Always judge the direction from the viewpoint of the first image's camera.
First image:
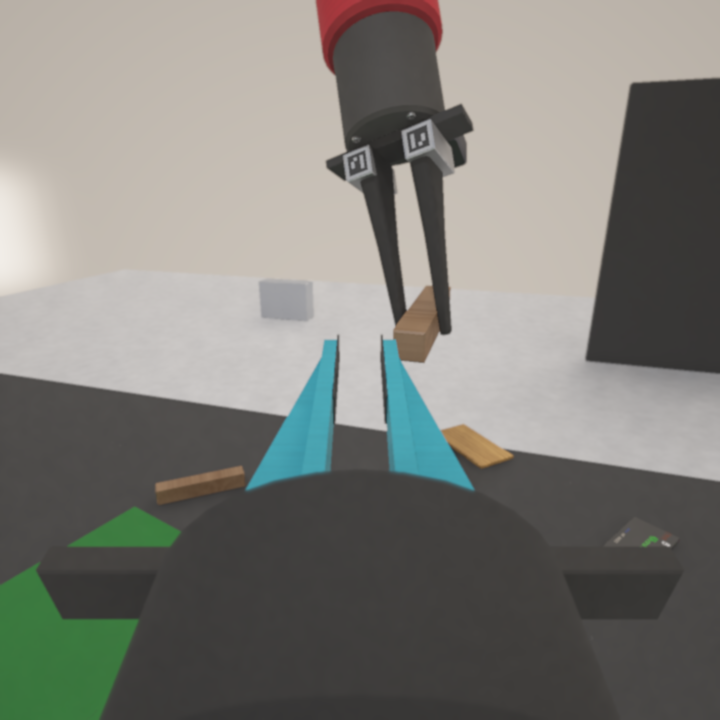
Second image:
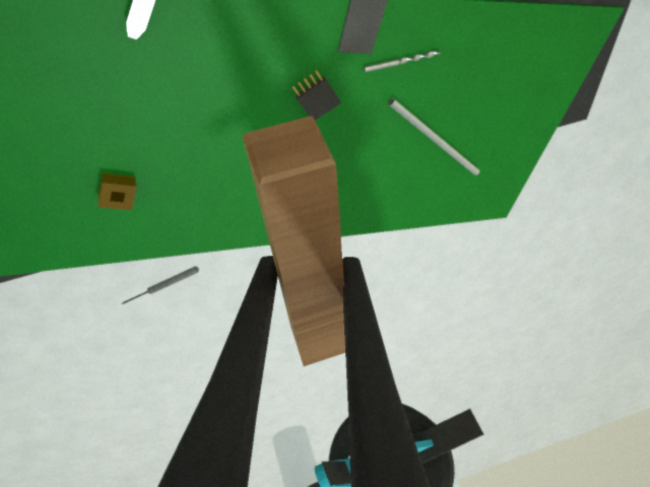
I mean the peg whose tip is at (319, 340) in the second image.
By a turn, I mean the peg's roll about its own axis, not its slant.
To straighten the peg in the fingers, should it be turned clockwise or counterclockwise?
counterclockwise
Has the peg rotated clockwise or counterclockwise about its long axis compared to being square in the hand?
clockwise
